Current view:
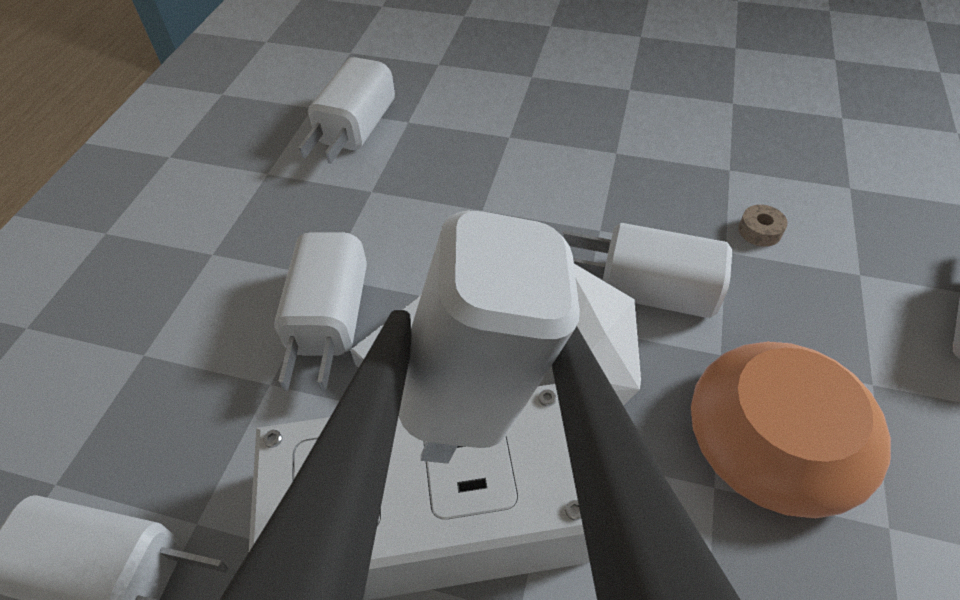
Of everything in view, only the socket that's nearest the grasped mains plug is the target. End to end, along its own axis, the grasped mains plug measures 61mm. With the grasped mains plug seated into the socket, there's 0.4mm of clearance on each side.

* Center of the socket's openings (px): [468, 462]
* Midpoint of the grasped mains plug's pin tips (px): [435, 433]
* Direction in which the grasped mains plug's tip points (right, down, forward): [-0.25, 0.60, 0.76]
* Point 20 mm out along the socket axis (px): [465, 429]
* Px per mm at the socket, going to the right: 3.7
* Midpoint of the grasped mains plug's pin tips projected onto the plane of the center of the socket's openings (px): [444, 486]
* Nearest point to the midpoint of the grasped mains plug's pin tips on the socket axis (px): [463, 407]
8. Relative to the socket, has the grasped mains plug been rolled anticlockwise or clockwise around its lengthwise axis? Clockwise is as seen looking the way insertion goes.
Clockwise
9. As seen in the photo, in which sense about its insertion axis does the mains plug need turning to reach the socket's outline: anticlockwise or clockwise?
anticlockwise
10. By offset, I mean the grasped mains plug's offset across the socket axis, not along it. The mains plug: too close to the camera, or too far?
Too close
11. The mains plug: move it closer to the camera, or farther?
Farther
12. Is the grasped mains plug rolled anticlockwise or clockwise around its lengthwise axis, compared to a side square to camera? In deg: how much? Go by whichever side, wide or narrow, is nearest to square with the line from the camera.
Anticlockwise, 20 degrees
